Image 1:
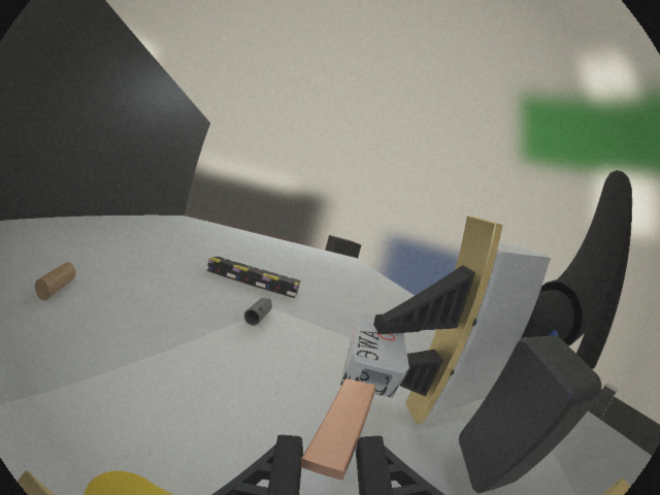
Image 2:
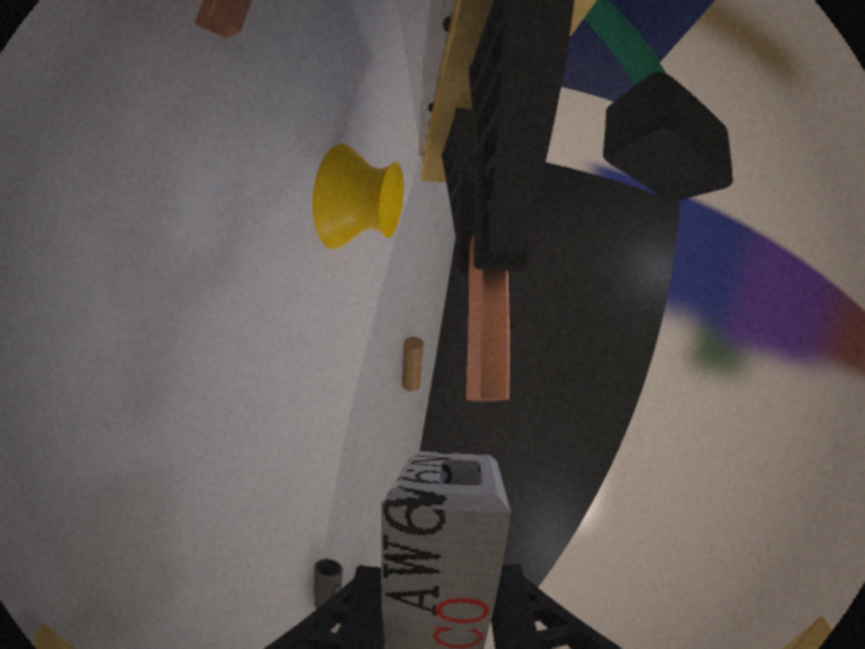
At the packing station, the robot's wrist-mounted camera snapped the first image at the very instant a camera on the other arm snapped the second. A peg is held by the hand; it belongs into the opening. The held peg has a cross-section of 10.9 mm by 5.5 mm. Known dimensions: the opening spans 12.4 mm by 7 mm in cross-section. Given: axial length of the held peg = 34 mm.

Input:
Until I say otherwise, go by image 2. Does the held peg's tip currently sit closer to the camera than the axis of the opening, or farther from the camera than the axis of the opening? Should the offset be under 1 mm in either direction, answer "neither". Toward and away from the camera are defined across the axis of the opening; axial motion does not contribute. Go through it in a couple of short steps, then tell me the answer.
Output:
Image 2: leading end at (485, 399), opening at (460, 471)
Image 1: leading end at (359, 387), opening at (375, 378)
Let g be the gap along the axis, d the offset away from image 2's camera, and s the offset to the right in image 2
s ≈ 3.6 mm
In image 2 it looks 13.3 mm out along the axis: 0.94 g + 0.35 d - 0.01 s = 13.3
In image 1 it looks -5.3 mm across the axis (right is positive): -0.94 d + 0.35 s = -5.3
Solving: g = 11.6 mm, d = 7.0 mm
Answer: farther
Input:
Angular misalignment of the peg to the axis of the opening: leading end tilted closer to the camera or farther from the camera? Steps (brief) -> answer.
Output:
Leading end at (485, 399)
20 mm back along its center line: (487, 297)
If it were straight, that would be at (489, 292)
The difference has a component of 3.6 px farther from the camera
At about 1.05 px/mm, that's 3.6 / 1.05 = 3.4 mm
Its back end leans asin(3.4 / 20) = 10° that way, so its leading end points closer to the camera
Answer: closer
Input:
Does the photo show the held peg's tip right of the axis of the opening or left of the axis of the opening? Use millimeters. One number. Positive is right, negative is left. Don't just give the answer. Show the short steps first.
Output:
Leading end at (485, 399), opening at (460, 471)
Gap along the axis ≈ 11.7 mm
Pushed straight in, it lands at (481, 459)
Its miss has a component of 20.1 px right
Scale that way ≈ 5.59 px/mm
Offset = 20.1 / 5.59 = 3.6 mm
Answer: 3.6
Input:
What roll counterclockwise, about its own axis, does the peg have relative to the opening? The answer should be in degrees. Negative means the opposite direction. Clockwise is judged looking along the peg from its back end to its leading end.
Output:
12
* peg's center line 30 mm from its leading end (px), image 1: (328, 457)
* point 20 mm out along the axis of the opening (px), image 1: (373, 416)
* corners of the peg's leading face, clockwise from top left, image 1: (344, 378), (376, 384), (373, 396), (343, 389)
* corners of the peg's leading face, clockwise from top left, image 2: (465, 400), (479, 398), (510, 399), (491, 401)
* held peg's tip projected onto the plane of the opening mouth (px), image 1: (361, 366)
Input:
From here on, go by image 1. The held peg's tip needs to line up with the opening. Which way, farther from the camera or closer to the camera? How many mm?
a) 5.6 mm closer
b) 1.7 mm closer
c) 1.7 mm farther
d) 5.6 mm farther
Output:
d
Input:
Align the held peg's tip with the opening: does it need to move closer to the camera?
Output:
no
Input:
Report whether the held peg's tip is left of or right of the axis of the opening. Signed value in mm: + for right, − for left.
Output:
-5.6
